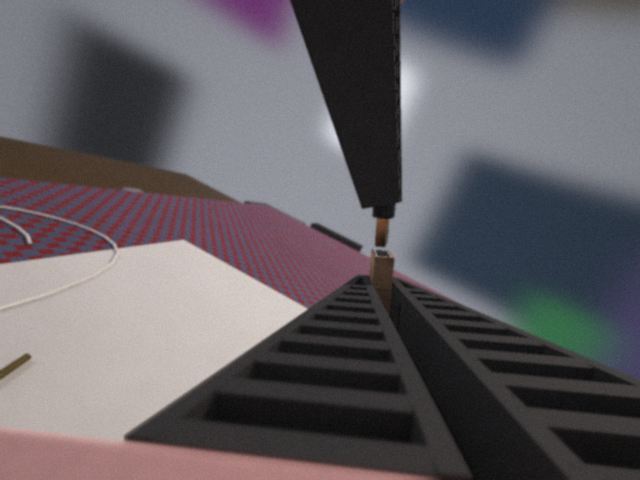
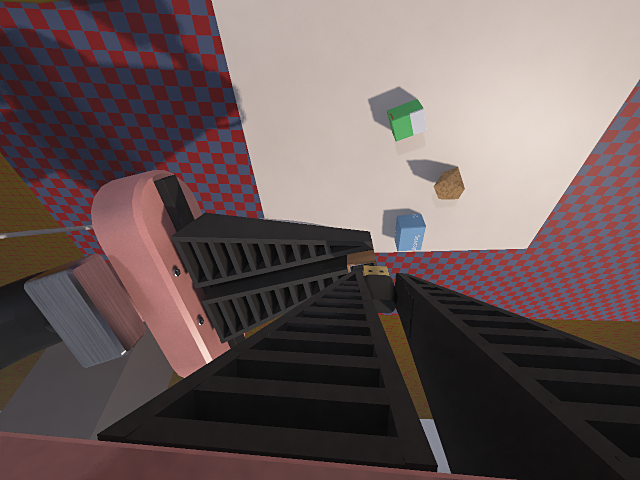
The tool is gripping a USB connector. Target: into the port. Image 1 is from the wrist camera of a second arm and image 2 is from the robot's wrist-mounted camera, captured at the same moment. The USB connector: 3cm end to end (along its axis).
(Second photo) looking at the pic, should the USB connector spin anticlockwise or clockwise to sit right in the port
anticlockwise

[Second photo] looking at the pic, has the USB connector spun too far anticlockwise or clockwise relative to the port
clockwise

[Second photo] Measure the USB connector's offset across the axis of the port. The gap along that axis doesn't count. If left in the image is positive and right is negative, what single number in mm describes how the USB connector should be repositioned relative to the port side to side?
+6.0 mm
